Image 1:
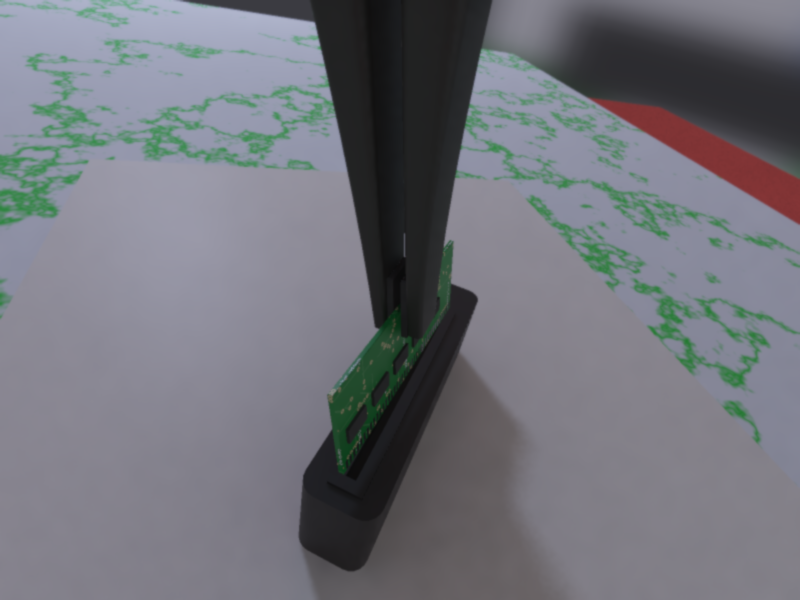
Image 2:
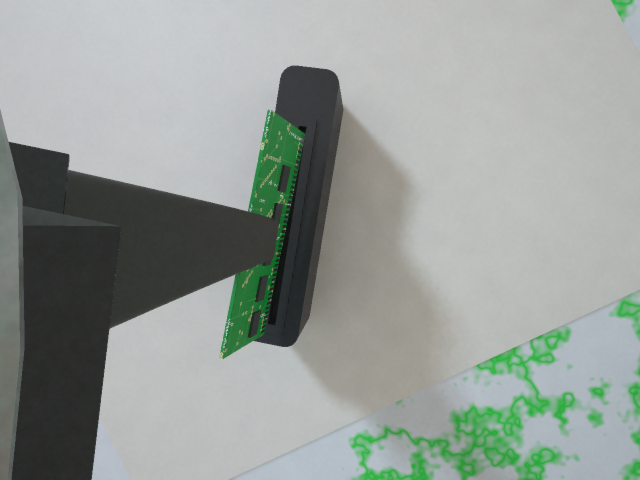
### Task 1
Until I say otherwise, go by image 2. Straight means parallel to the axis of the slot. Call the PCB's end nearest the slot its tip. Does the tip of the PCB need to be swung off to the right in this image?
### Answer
No.

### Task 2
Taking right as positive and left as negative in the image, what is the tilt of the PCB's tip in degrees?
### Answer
11.1°

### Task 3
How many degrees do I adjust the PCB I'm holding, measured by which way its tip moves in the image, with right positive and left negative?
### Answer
-11.1°

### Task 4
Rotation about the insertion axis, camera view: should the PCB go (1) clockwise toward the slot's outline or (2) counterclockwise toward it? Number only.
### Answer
2

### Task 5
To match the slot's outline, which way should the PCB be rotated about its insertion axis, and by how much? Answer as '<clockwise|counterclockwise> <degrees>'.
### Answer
counterclockwise 3.2

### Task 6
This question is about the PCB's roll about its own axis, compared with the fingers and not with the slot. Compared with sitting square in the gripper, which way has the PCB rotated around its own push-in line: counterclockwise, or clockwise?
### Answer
It has rotated clockwise, by 3.2 degrees.

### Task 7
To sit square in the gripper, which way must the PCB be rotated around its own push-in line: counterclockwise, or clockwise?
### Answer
It must be rotated counterclockwise, by 3.2 degrees.

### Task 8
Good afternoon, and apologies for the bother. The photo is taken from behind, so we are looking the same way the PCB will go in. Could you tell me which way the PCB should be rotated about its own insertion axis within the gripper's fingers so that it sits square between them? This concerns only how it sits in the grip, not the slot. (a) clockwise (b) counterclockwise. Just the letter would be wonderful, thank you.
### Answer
b

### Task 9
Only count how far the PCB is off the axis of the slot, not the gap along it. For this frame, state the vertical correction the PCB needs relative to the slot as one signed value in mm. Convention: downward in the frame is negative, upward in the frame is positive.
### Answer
+4 mm
